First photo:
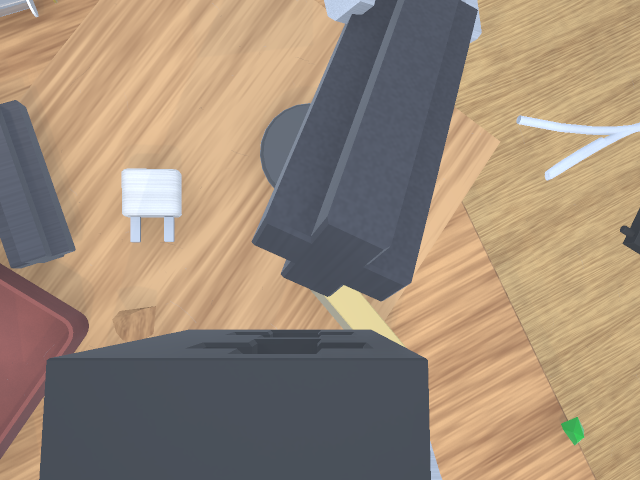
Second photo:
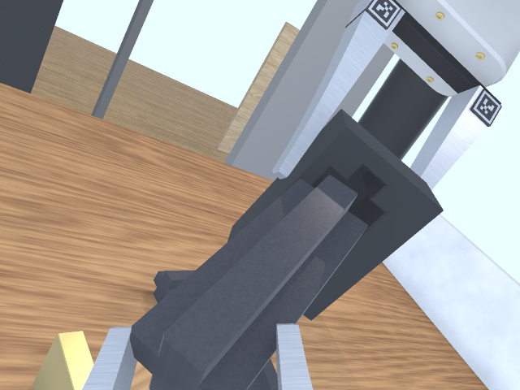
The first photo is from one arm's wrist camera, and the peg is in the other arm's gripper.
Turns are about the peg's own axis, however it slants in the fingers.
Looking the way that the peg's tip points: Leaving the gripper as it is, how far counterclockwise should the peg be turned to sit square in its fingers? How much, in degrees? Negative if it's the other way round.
20
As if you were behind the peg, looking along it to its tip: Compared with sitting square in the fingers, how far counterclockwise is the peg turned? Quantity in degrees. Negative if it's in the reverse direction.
-20
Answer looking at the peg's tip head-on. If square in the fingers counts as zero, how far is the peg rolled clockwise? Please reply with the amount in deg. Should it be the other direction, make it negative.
-20
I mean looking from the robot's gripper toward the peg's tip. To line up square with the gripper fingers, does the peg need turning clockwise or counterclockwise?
counterclockwise
